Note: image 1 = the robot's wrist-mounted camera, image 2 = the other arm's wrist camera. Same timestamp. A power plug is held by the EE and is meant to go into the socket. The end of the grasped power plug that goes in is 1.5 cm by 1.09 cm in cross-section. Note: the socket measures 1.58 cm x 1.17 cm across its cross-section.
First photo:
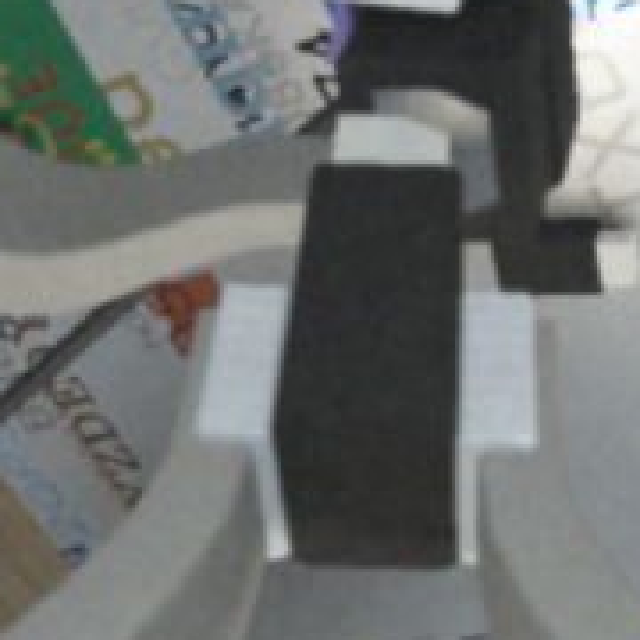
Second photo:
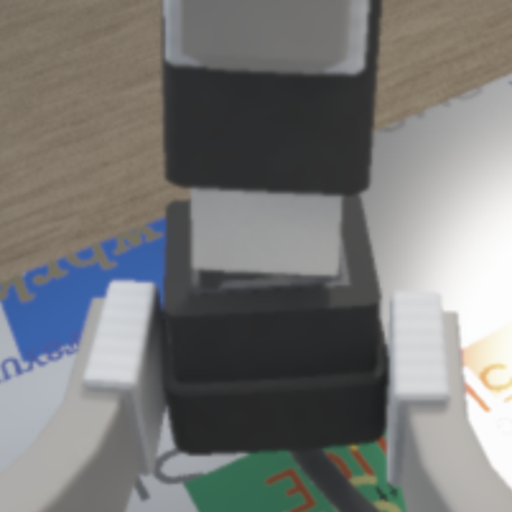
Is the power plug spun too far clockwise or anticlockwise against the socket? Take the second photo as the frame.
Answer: clockwise
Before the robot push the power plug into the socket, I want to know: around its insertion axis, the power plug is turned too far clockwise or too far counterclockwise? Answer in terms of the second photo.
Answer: Too far clockwise
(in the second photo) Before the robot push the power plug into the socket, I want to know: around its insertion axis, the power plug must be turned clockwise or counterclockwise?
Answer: Counterclockwise
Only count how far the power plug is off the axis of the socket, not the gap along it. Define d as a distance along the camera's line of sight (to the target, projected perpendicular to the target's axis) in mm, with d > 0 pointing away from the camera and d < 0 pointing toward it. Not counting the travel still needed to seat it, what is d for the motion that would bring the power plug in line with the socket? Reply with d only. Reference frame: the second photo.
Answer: 3
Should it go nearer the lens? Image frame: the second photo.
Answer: No
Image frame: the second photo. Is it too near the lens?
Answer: Yes
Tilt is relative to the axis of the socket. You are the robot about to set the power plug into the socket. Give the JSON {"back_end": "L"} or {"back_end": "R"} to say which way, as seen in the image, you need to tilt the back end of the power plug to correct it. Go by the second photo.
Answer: {"back_end": "L"}
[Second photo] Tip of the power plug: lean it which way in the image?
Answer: Right
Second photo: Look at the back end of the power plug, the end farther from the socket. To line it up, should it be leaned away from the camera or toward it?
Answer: Toward it
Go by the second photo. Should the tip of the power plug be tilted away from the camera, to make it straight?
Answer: Yes
